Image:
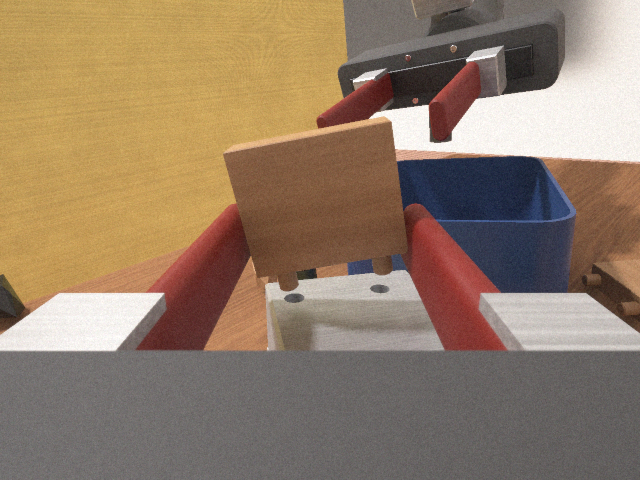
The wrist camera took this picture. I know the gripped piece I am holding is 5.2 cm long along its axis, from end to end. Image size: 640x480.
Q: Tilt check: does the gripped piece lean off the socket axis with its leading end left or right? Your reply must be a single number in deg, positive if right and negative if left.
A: 11

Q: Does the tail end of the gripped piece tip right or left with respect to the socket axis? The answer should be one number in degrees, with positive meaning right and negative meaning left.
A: -11

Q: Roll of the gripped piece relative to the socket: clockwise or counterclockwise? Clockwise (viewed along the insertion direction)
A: Clockwise

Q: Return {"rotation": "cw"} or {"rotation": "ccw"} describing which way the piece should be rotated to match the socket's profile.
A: {"rotation": "ccw"}

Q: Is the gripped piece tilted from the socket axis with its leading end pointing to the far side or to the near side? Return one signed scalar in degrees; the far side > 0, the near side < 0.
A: 2

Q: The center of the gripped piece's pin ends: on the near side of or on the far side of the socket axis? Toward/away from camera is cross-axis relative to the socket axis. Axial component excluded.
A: Near side

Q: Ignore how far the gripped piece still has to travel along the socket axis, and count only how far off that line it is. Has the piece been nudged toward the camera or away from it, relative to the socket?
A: Toward it
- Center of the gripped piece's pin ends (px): [336, 279]
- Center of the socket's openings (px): [338, 293]
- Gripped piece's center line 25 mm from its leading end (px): [323, 214]
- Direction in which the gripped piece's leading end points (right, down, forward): [0.18, 0.92, 0.36]
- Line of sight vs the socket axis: 63 degrees
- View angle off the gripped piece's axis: 63 degrees
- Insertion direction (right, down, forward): [0.00, 0.95, 0.32]

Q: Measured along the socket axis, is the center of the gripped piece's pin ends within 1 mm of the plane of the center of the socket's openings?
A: No
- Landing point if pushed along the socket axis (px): [336, 304]
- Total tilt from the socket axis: 11 degrees
